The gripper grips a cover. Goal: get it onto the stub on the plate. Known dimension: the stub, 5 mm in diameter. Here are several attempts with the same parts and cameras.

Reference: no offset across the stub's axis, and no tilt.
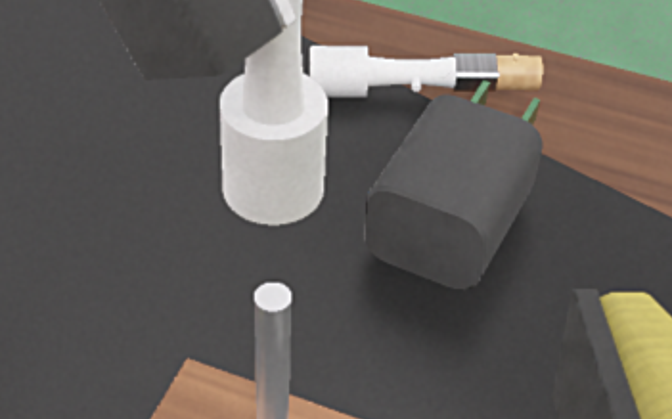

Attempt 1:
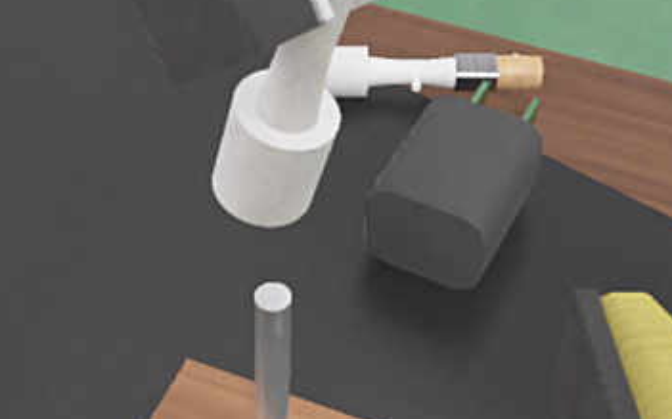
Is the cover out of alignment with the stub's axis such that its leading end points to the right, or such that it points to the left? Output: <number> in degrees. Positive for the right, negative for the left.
-12.0

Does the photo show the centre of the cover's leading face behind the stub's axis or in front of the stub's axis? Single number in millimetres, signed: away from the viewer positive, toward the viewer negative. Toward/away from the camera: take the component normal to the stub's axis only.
-1.1

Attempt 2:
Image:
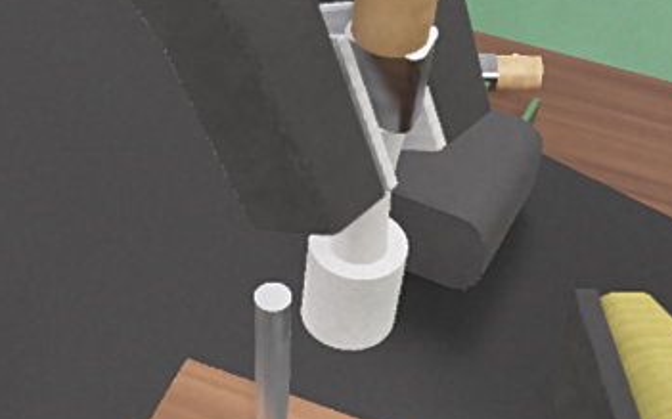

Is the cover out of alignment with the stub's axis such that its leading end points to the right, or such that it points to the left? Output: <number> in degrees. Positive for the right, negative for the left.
-2.8

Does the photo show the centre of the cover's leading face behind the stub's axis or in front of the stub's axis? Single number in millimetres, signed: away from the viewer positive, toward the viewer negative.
-3.4

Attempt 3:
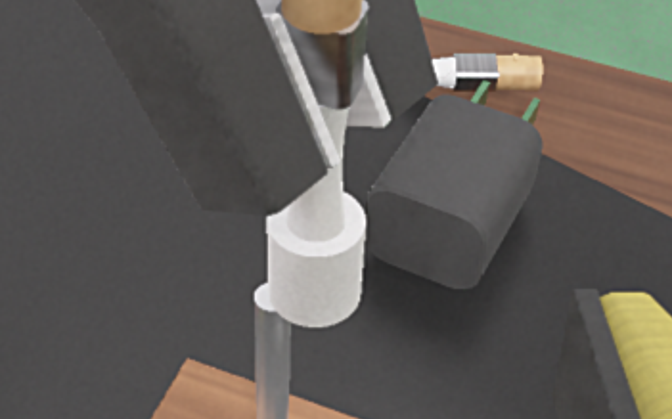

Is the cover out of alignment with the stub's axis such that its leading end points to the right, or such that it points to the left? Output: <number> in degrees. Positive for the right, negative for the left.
0.7

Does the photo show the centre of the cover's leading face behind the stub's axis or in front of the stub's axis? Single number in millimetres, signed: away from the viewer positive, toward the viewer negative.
-1.0

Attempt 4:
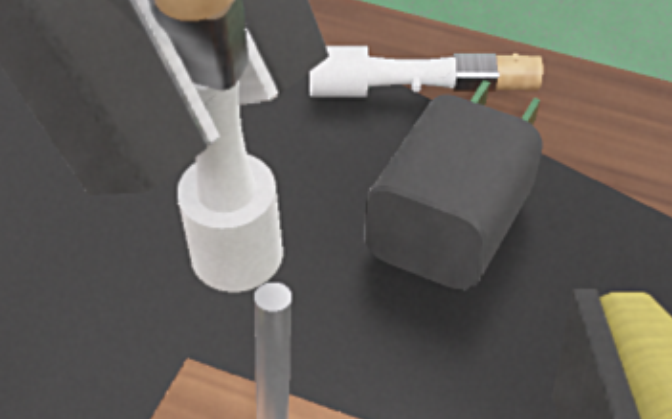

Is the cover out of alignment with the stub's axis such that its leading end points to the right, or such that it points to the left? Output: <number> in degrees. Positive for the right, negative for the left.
4.4

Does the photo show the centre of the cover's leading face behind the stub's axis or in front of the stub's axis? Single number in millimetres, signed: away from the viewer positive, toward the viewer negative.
3.5
